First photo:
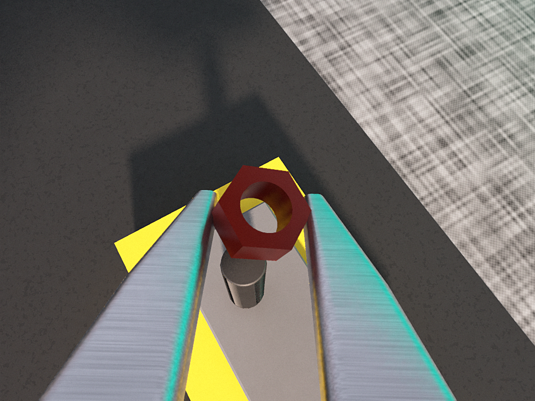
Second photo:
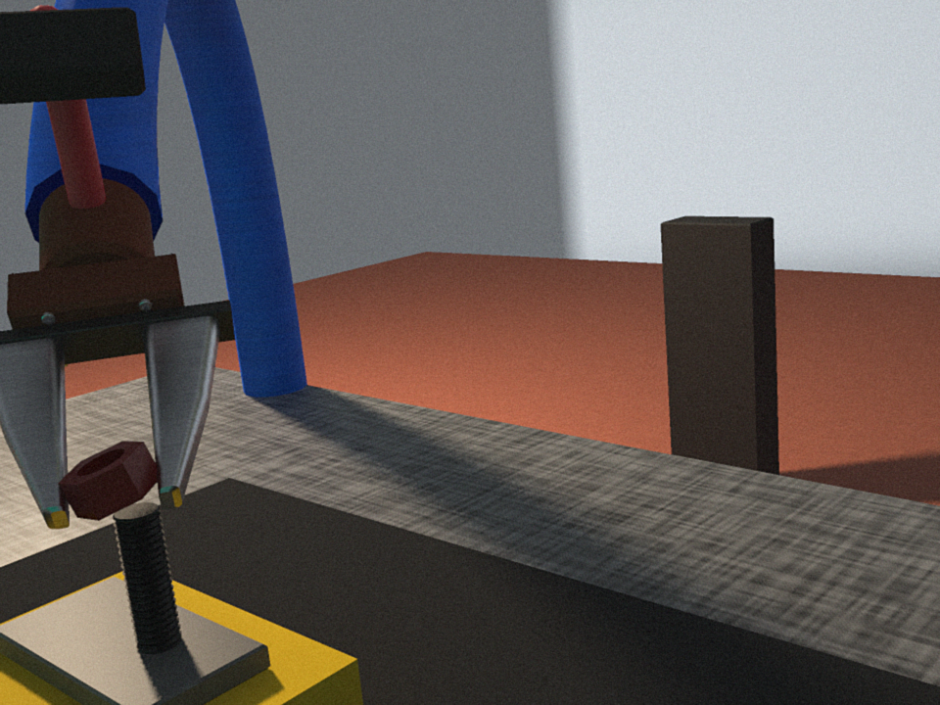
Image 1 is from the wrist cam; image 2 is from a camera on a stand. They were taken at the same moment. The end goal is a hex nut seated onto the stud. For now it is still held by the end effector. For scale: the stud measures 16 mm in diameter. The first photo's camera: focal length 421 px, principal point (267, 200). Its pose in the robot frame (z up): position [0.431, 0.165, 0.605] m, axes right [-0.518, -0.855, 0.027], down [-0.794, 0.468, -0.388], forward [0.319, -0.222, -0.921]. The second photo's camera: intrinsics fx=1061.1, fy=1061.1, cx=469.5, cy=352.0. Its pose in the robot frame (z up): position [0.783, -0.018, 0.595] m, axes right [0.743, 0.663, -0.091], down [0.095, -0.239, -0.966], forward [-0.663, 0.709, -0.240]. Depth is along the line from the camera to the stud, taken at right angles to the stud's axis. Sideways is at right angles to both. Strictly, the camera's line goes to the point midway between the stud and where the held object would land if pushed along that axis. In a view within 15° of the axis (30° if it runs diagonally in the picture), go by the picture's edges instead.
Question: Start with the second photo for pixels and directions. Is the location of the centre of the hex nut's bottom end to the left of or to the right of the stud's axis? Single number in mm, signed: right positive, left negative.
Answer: -4.0

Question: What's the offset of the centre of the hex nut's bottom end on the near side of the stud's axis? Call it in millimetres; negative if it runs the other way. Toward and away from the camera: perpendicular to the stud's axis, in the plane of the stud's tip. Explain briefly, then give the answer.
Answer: The second photo: lower end at (120, 497), stud at (135, 510)
The first photo: lower end at (253, 221), stud at (243, 263)
Let g be the gap along the axis, d the offset away from the second photo's camera, and s the offset to the right in the second photo
s ≈ -4.0 mm
In the second photo it looks 5.2 mm out along the axis: 0.94 g + 0.34 d = 5.2
In the first photo it looks 13.0 mm out along the axis: 0.25 g - 0.97 d + 0.06 s = 13.0
Solving: g = 9.6 mm, d = -11.2 mm
=> +11.2
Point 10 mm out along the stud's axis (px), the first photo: (242, 255)
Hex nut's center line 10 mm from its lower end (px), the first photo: (263, 210)
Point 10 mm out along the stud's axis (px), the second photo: (131, 483)
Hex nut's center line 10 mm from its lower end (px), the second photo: (106, 471)
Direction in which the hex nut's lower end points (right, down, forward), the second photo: [0.37, 0.88, 0.31]
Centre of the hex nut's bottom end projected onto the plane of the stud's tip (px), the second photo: (125, 524)
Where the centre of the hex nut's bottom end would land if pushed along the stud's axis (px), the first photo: (253, 230)
